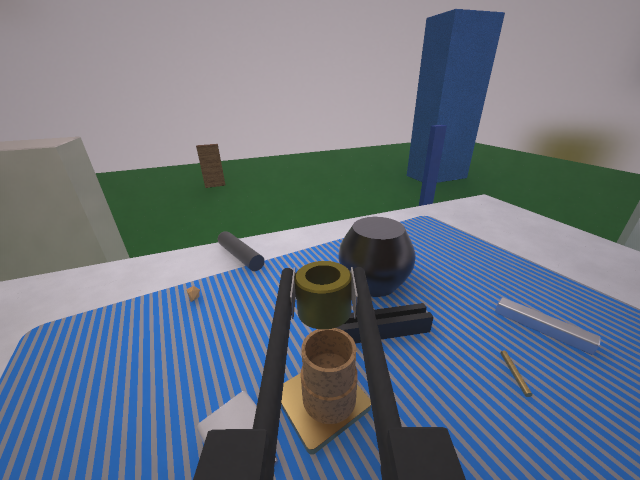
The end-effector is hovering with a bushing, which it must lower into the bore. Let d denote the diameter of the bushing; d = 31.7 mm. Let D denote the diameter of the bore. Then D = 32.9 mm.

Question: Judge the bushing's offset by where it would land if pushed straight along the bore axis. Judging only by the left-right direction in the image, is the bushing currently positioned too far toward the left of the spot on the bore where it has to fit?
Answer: Yes
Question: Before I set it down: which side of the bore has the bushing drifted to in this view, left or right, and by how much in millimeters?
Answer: Left, 2.4 millimeters
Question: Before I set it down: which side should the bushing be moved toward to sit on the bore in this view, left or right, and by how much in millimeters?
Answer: Right, 2.4 millimeters
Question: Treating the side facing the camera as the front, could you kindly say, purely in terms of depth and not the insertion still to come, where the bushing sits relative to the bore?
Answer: In front of it
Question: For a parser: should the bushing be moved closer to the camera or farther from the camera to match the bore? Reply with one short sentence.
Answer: It should be moved farther from the camera.
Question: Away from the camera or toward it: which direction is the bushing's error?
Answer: Toward the camera.
